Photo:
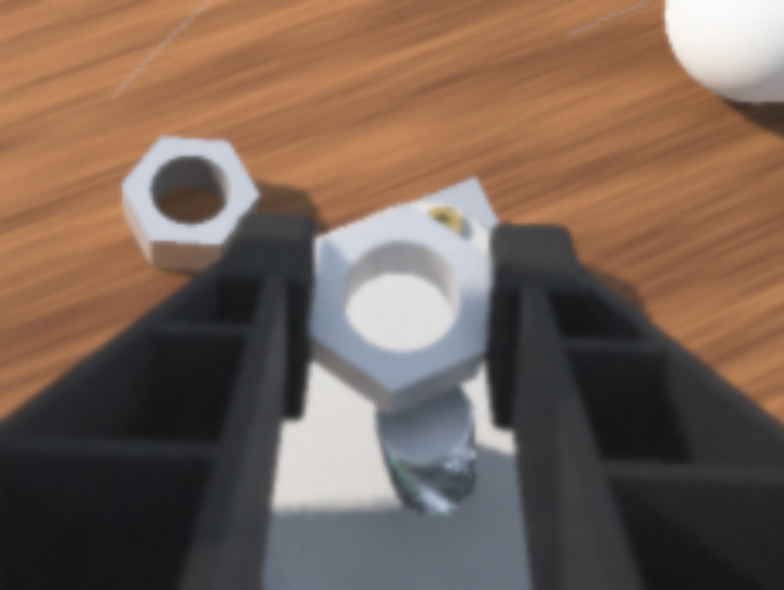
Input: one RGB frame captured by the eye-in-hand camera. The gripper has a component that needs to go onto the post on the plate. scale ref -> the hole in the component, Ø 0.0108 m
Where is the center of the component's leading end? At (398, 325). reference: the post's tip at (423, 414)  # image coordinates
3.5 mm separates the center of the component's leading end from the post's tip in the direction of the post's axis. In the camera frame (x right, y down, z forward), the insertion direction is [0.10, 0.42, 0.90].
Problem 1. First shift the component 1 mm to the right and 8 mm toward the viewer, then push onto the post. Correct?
Not yet. Swing the component's tail end 5° to the left, pivoting on its leading end. Then make that move, and guide it straight on.
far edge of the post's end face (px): (416, 368)
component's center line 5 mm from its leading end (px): (400, 307)
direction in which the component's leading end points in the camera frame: [0.01, 0.41, 0.91]
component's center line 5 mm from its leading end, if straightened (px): (395, 307)
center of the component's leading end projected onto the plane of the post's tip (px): (400, 337)
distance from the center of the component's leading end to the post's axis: 8 mm
